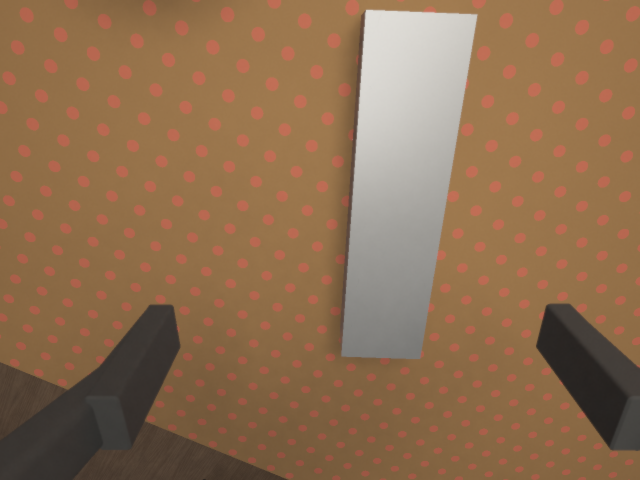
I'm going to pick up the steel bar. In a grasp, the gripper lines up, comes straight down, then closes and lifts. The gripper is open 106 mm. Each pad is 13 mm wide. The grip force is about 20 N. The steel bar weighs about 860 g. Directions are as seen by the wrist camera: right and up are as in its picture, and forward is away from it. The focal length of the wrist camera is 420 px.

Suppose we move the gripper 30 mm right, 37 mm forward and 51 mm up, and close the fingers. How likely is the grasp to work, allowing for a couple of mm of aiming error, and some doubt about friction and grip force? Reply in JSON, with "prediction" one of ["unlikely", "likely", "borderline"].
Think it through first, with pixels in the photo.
Open fingertips: (289, 173) and (568, 171)
Their height above the table: 25 mm
Way in: clear.
Between the pads: nothing. They close 5 mm short of it.
Answer: {"prediction": "unlikely"}

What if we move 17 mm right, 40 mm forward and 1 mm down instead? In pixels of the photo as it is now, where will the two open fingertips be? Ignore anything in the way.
(256, 307) and (529, 307)

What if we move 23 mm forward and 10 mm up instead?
(200, 283) and (505, 283)

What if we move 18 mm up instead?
(177, 264) and (539, 263)

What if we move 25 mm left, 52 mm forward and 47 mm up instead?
(159, 187) and (413, 186)
